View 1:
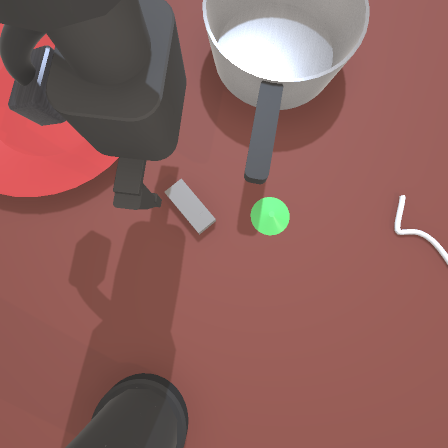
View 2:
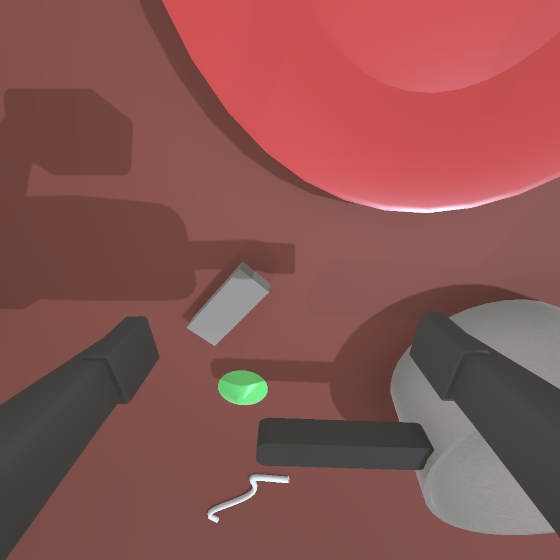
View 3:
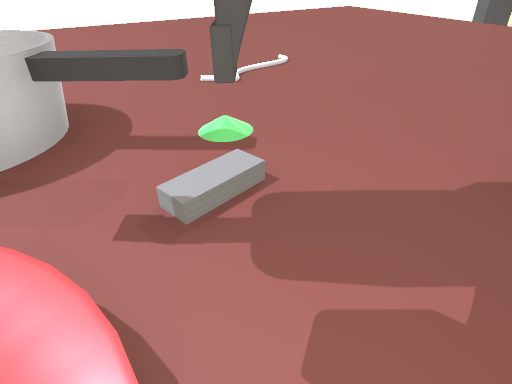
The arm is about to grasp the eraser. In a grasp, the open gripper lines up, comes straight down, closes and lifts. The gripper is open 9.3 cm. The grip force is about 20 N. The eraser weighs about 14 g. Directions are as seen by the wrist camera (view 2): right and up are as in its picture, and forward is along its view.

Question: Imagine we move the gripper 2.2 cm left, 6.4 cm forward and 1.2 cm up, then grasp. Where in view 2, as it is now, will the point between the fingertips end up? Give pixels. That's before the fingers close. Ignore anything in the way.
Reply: (248, 292)

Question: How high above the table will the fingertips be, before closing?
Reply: 0.7 cm

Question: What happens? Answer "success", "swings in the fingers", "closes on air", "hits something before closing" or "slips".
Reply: success

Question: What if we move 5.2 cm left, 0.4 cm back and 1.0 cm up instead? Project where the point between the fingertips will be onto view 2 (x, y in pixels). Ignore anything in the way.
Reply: (131, 308)

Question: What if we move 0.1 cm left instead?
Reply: (279, 336)

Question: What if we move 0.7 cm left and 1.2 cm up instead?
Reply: (263, 301)

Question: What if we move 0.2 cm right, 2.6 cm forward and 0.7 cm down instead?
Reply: (287, 337)

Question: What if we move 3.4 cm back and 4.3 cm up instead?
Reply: (285, 167)

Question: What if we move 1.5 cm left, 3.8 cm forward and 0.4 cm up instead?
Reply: (254, 310)

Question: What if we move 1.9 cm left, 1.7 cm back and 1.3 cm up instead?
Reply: (218, 303)
